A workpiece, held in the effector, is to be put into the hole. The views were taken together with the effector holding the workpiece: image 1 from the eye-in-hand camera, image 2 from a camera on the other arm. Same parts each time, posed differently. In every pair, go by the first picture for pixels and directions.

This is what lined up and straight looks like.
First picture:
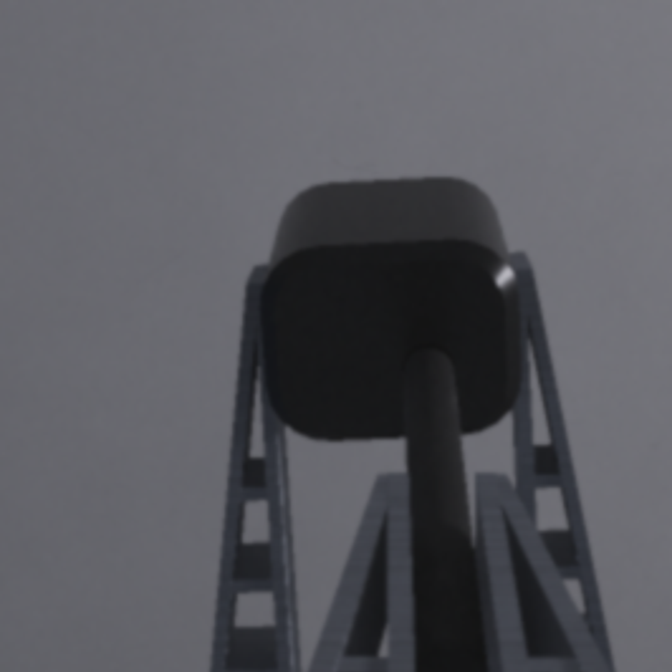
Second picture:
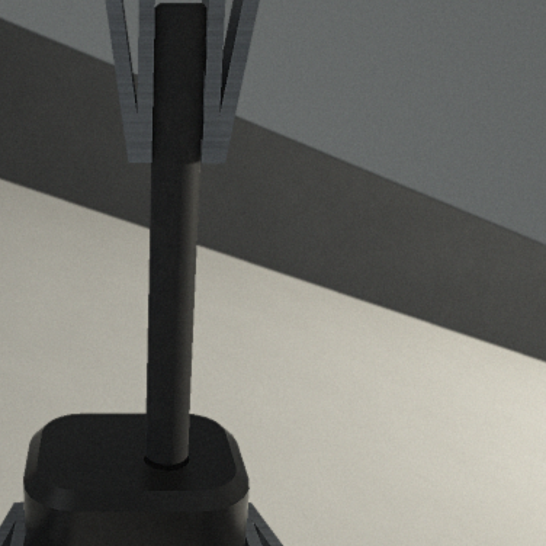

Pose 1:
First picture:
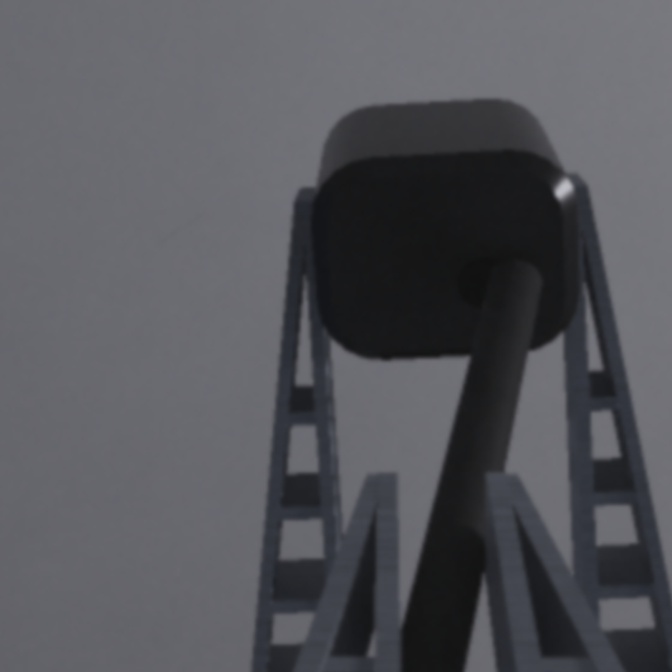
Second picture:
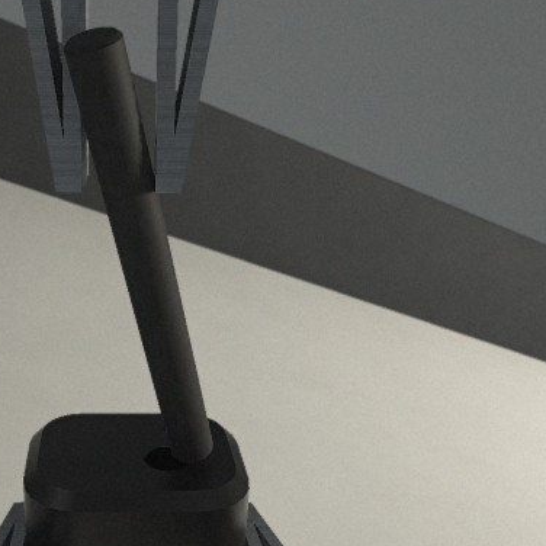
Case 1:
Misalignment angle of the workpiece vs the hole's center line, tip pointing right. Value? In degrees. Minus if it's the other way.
16

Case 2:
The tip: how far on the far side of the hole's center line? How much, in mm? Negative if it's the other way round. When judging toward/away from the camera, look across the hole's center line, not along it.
0
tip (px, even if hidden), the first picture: (516, 277)
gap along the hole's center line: 1 mm
